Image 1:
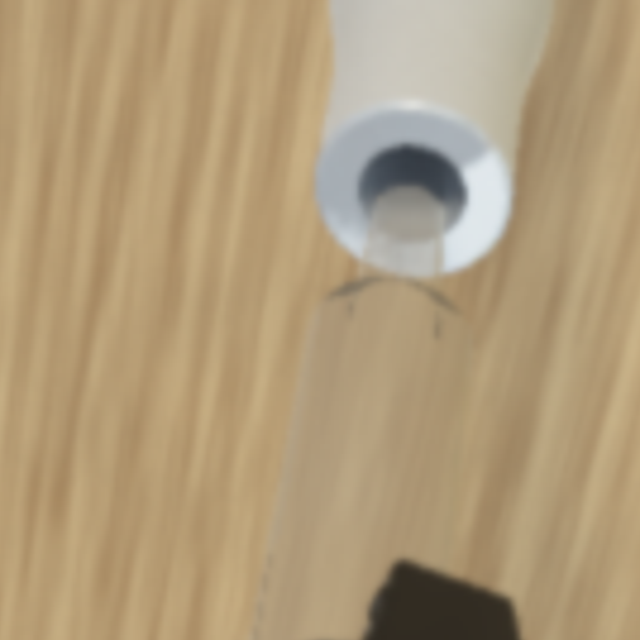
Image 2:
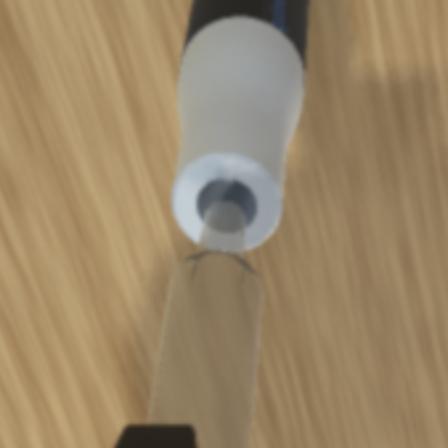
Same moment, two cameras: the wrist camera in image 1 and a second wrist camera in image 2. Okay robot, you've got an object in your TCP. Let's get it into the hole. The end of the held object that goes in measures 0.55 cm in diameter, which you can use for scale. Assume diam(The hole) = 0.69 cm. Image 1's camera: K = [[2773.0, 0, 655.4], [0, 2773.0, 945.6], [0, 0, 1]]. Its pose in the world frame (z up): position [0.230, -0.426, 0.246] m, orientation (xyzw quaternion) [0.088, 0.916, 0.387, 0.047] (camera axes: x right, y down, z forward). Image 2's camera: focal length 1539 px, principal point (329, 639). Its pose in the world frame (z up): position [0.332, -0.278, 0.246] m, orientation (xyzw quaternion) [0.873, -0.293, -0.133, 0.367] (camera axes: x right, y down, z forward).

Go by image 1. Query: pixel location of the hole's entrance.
(412, 193)

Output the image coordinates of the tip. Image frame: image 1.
(409, 216)

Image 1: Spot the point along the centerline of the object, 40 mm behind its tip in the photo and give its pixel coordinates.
(348, 632)

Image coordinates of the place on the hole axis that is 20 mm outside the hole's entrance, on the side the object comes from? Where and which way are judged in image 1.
(385, 379)

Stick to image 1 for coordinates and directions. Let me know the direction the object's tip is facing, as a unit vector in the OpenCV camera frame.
[0.02, -0.72, 0.70]

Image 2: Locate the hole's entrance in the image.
(226, 205)

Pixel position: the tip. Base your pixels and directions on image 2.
(225, 218)

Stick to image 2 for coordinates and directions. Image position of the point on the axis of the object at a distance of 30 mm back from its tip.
(205, 383)

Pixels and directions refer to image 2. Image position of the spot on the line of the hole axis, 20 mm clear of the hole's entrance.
(214, 308)

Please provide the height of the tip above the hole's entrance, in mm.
2.7 mm

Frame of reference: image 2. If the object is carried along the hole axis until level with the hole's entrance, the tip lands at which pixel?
(226, 205)

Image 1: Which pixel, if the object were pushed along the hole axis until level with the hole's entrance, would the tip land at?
(412, 193)
